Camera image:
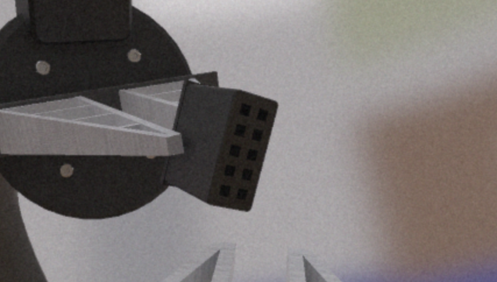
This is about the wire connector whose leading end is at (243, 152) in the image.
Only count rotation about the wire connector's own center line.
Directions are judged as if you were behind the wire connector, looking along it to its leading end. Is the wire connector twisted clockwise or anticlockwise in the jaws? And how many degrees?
24 degrees anticlockwise

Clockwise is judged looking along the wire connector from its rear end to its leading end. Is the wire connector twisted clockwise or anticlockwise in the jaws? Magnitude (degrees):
24 degrees anticlockwise

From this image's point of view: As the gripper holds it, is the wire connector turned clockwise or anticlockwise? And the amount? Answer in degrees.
24 degrees clockwise

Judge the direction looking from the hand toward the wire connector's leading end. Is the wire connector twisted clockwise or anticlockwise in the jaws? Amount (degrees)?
24 degrees anticlockwise
